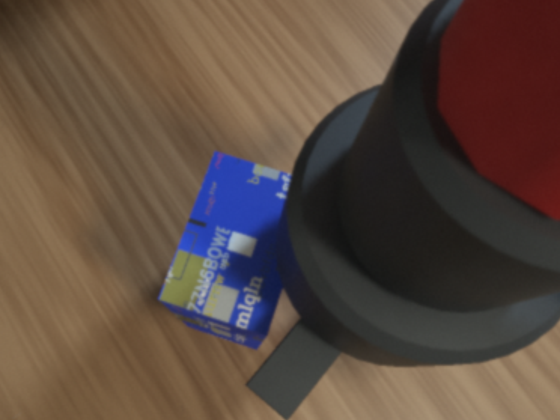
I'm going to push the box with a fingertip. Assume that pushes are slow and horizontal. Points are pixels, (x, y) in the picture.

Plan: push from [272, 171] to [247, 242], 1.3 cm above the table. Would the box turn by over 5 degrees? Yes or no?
No
